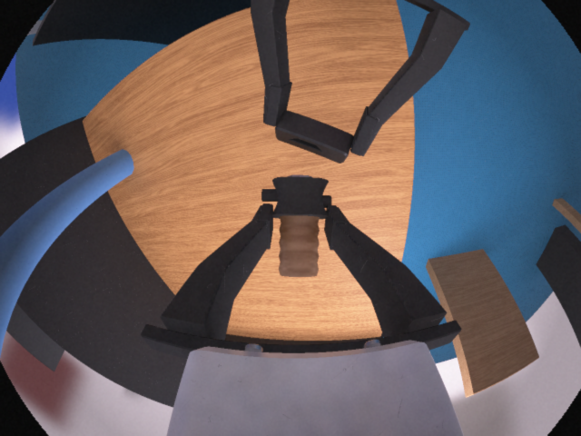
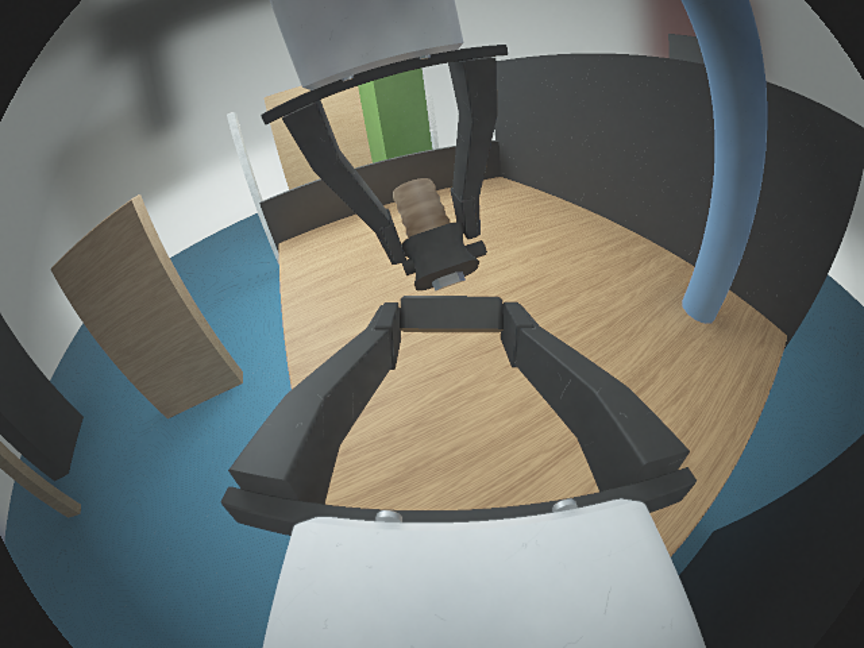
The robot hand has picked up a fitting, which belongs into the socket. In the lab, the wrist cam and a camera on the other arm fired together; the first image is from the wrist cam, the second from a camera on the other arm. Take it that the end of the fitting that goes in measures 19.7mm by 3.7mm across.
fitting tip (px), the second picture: (450, 285)
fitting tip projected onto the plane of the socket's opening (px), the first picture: (306, 160)
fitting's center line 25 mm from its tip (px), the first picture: (299, 208)
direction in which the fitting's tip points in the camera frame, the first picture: [0.02, -1.00, 0.10]

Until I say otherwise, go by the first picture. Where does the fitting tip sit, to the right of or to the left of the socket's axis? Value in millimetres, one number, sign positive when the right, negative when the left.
4.9

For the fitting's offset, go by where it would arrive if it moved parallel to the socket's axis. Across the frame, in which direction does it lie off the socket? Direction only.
right
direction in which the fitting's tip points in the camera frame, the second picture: [0.34, 0.93, -0.11]
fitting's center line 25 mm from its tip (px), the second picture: (436, 248)
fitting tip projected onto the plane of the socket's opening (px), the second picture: (450, 308)
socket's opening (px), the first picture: (306, 143)
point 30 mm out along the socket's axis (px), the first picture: (288, 184)

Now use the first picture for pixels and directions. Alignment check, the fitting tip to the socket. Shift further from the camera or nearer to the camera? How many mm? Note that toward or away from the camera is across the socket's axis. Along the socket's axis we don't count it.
25.5 mm nearer

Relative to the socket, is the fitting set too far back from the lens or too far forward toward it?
Too far back from the lens, 25.5 mm.
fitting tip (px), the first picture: (300, 175)
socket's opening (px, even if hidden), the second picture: (456, 298)
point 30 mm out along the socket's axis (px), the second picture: (456, 242)

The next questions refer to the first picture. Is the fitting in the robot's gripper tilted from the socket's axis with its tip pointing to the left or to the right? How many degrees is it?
20° left

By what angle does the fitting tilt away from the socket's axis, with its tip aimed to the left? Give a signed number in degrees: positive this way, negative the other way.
20
